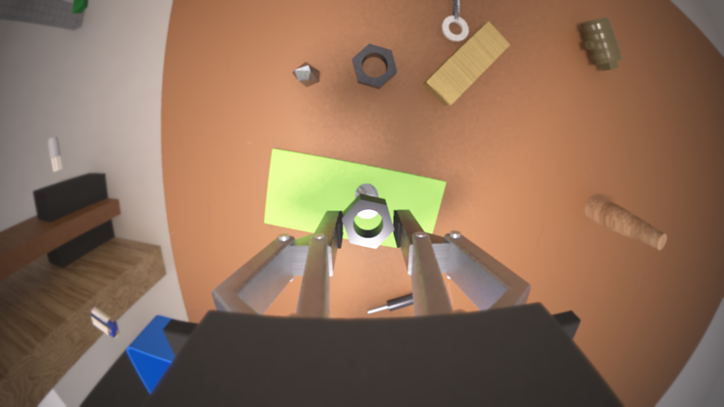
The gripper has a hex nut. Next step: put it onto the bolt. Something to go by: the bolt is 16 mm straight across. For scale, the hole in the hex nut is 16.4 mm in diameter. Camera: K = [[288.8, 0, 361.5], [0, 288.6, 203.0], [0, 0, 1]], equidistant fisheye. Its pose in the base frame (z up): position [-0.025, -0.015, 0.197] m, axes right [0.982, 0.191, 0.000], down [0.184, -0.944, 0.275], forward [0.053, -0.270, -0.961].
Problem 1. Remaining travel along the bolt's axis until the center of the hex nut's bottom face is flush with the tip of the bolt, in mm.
3 mm

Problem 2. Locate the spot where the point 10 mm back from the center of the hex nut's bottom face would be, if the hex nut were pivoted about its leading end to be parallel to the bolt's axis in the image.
(368, 222)

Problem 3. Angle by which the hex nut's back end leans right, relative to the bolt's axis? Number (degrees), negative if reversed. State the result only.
0

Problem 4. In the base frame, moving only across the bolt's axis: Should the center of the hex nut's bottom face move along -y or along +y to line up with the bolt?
+y

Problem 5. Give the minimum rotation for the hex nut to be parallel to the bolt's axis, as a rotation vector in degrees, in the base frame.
[0, 0, 0]

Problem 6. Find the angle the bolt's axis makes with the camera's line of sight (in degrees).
17

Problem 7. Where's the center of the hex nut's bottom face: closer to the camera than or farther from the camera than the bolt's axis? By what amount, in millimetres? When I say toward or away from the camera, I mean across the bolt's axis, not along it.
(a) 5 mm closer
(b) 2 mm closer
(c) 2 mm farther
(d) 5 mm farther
d

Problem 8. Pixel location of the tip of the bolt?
(367, 206)

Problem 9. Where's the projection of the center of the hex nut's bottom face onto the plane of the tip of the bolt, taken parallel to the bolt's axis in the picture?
(367, 215)

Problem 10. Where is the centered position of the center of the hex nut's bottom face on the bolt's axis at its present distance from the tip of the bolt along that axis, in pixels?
(367, 207)

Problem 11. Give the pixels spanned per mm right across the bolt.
1.7

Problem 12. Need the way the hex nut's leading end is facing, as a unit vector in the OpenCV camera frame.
[0.00, -0.28, 0.96]

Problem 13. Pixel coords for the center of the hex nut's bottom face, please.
(367, 216)

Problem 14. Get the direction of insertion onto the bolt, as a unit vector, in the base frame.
[0.00, 0.00, -1.00]
